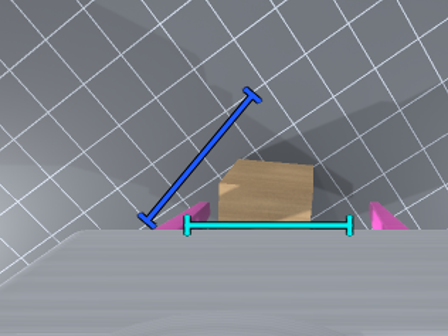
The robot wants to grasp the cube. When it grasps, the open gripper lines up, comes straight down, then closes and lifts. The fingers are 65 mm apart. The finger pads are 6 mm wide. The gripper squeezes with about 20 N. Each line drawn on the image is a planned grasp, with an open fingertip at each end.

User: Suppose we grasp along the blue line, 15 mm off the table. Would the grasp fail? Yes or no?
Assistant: Yes
